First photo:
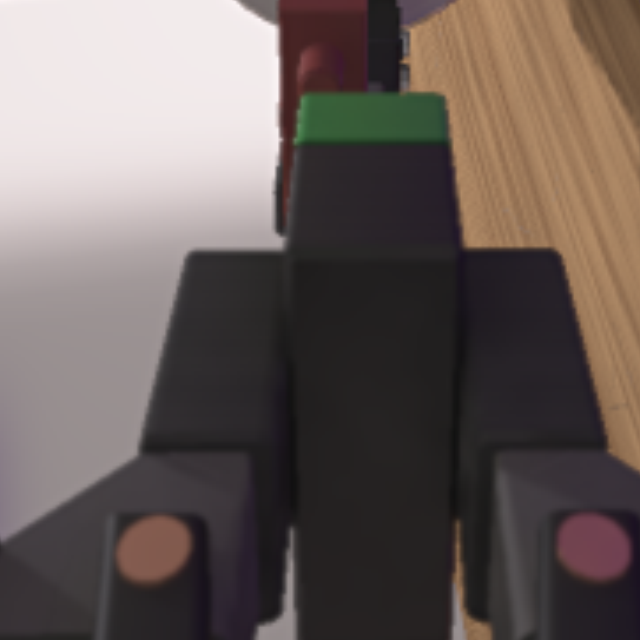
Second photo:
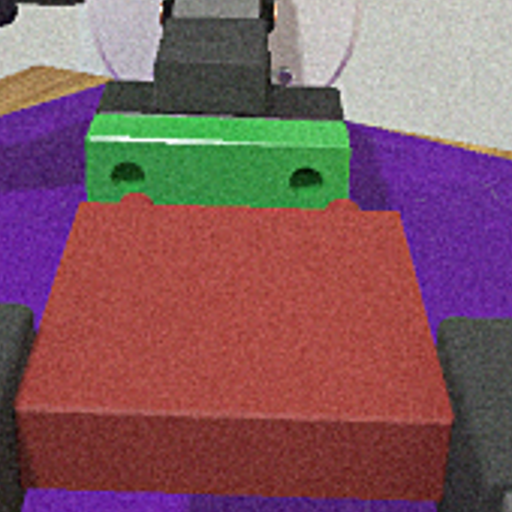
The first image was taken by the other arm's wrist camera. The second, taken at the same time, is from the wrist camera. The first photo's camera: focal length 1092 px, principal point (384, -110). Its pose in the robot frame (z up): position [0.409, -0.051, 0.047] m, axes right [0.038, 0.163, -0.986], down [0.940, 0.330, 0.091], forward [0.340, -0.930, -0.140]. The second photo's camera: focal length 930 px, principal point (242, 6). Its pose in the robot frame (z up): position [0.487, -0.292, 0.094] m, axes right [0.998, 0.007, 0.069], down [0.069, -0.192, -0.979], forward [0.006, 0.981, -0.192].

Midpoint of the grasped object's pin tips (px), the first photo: (321, 199)
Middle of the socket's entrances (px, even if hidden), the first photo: (374, 277)
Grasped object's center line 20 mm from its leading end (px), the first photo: (328, 113)
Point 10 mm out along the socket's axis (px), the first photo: (374, 218)
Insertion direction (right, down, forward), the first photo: [0.01, 0.34, -0.94]
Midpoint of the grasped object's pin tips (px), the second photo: (239, 209)
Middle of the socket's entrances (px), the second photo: (216, 179)
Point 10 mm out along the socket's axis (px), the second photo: (214, 212)
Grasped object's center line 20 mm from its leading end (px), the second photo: (236, 295)
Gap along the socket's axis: 19 mm
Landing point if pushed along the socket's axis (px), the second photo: (241, 146)
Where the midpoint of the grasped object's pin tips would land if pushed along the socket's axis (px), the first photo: (313, 309)
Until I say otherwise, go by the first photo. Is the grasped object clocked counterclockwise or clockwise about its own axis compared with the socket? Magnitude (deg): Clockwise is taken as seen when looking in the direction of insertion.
0.0°
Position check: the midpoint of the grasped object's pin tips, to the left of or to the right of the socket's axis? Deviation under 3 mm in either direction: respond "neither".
Left
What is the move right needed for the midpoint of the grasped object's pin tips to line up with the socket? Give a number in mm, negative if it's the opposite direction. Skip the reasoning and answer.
6
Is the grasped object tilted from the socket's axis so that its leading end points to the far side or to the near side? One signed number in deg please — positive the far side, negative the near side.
-0.3
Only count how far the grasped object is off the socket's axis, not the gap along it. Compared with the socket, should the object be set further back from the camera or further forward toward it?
Further forward
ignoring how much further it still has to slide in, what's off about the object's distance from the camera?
it's too far
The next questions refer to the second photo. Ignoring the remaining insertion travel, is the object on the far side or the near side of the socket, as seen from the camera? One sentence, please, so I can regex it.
It is on the near side.
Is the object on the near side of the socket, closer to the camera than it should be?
Yes
